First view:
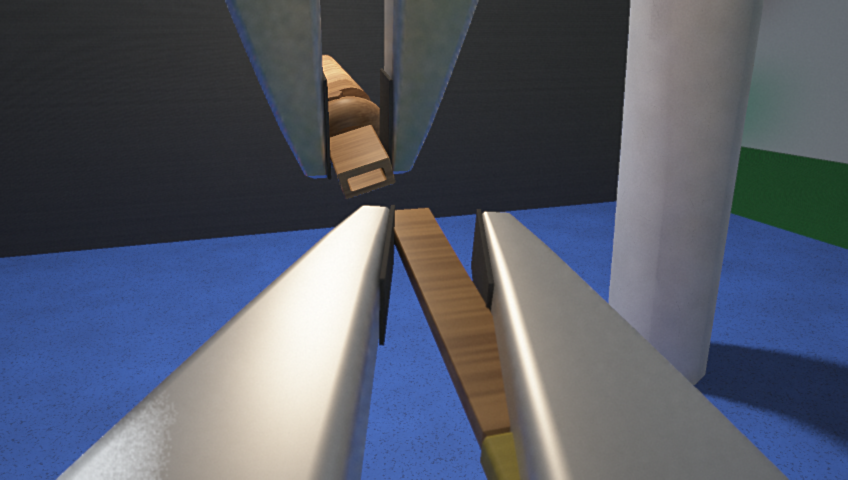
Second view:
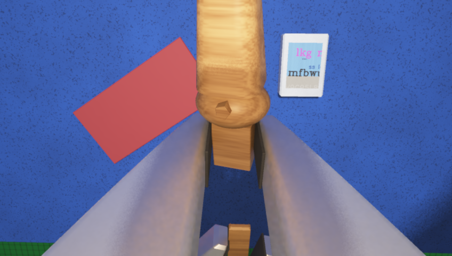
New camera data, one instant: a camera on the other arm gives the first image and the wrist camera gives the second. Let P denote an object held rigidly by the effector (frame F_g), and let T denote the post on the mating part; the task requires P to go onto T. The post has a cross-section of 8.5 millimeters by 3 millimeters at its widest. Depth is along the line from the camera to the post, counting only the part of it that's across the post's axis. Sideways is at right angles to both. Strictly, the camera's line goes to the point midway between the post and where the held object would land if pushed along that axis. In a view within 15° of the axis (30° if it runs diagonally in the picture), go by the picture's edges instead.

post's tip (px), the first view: [406, 214]
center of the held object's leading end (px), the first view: [367, 179]
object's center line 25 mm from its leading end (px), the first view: [346, 133]
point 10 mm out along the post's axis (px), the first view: [396, 193]
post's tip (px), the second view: [239, 225]
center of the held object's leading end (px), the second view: [234, 161]
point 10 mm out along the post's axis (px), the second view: [241, 206]
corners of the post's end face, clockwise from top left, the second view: [229, 223], [249, 223], [249, 228], [229, 227]
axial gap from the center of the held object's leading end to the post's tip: 27.7 mm
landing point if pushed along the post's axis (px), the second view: [231, 217]
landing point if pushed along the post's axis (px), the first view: [390, 234]

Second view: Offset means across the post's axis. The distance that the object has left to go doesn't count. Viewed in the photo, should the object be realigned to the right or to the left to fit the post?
Right

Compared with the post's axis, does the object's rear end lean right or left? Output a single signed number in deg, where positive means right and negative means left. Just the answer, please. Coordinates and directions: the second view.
-3

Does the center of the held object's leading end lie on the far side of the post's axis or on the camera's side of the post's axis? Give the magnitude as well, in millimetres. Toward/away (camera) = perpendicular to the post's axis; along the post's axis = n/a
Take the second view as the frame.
3.8 mm to the far side

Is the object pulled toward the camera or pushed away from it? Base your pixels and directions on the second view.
pushed

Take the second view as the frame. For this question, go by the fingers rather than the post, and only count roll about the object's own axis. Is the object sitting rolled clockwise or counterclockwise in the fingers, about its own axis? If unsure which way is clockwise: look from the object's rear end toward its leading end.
clockwise

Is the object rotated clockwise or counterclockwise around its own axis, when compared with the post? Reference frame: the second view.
clockwise

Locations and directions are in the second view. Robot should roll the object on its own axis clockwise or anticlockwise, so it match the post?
anticlockwise

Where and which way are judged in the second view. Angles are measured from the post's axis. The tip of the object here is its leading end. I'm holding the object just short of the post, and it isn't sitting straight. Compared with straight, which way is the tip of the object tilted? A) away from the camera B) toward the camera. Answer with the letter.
A

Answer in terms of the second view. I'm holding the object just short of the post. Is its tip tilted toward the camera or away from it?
Away from the camera.

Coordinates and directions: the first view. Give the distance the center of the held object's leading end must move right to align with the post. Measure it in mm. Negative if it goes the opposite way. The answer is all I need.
4.5

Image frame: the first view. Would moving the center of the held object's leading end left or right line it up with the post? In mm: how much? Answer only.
4.5 mm right
